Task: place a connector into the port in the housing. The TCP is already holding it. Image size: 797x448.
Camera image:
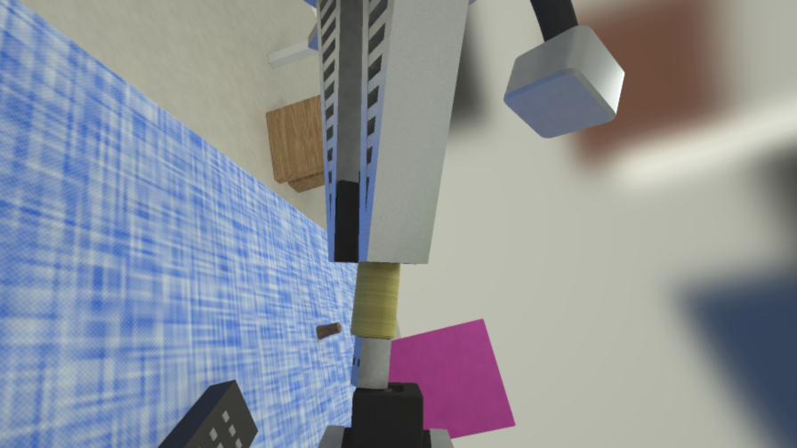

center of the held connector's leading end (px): (367, 386)
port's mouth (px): (388, 387)
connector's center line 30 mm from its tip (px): (379, 267)
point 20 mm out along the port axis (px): (390, 307)
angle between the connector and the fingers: 9°

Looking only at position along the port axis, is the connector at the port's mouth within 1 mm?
yes
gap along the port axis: 0 mm
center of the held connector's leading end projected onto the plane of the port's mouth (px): (367, 388)
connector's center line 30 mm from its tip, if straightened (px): (372, 267)

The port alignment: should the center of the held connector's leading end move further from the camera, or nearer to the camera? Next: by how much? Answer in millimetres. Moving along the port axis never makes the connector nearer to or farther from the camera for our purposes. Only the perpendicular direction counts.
further, 1 mm

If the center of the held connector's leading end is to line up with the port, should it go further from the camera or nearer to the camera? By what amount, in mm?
further, 1 mm

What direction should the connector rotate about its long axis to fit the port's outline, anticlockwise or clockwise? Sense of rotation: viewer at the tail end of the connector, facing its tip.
clockwise

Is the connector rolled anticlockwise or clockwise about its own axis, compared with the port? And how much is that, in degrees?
anticlockwise, 25°

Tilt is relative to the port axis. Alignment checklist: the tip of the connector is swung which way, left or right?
left

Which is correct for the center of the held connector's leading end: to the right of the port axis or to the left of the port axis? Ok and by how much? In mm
left, 5 mm
